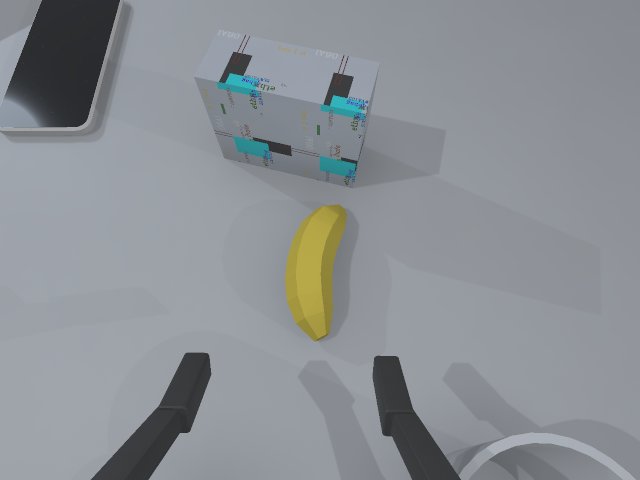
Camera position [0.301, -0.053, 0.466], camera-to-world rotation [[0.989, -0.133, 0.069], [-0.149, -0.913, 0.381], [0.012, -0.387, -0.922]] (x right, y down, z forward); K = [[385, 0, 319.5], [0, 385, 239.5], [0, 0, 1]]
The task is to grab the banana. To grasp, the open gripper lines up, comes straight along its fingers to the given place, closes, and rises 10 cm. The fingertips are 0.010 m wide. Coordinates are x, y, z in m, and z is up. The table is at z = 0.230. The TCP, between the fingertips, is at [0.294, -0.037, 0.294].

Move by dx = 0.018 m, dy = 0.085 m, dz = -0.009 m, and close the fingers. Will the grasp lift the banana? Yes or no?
No

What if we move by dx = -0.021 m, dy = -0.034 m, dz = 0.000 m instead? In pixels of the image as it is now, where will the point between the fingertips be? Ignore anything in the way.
[249, 464]

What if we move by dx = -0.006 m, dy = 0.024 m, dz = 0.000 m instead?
[273, 311]
